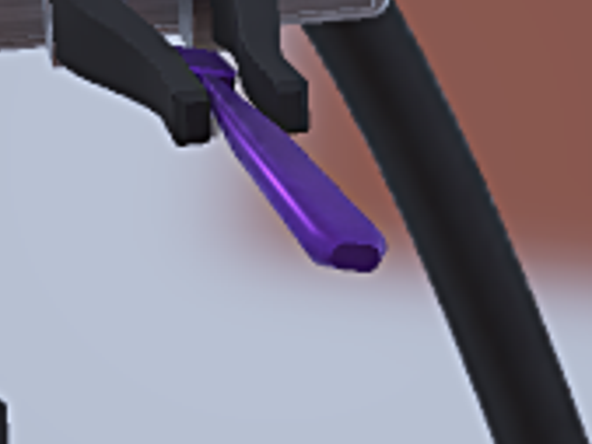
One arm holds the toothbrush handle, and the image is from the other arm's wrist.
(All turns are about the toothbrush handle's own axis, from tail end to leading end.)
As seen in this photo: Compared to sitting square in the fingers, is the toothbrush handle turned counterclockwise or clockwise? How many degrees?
Clockwise, 13.6°
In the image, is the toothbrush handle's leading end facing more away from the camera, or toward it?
Toward
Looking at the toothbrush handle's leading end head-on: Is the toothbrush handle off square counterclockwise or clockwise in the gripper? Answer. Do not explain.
Clockwise
